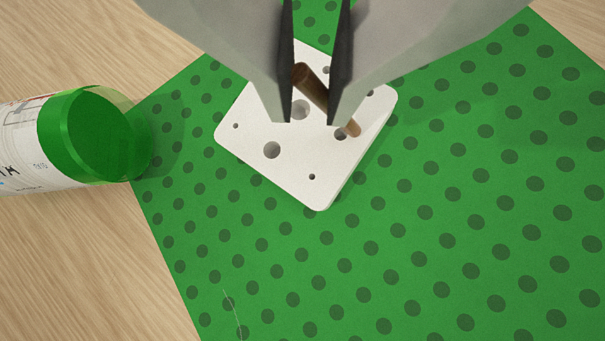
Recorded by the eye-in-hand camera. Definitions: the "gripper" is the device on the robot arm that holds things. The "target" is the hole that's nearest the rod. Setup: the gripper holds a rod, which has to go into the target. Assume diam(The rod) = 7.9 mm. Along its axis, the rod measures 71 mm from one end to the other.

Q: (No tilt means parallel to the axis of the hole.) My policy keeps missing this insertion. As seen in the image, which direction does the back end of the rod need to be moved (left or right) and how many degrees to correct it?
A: Right, 16 degrees
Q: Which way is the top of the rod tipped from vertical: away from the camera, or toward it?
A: toward
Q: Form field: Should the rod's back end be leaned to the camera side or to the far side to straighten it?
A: The back end should be leaned 2° to the far side.
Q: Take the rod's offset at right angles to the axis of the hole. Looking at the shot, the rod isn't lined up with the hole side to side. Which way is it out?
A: Right
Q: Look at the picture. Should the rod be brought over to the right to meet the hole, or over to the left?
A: left
